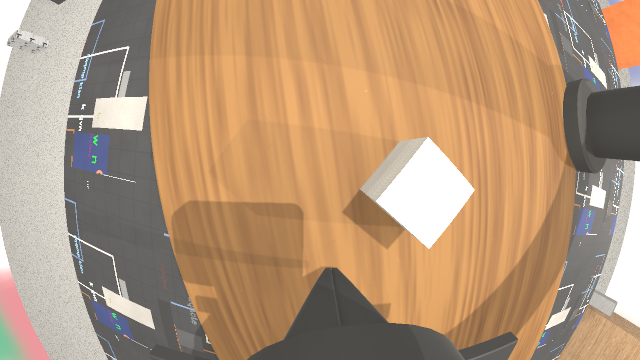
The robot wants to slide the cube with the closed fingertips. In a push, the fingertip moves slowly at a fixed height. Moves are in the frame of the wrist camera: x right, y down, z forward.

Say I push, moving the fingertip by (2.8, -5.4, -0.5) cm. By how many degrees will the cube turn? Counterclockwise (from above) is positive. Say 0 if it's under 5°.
-31

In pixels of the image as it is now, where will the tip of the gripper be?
(387, 170)

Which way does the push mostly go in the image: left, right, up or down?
up

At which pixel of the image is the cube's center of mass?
(414, 189)

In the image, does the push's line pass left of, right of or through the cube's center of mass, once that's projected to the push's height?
Left of it

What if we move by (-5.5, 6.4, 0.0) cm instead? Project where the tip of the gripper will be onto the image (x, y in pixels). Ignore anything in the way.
(245, 351)

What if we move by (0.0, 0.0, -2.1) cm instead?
(333, 287)
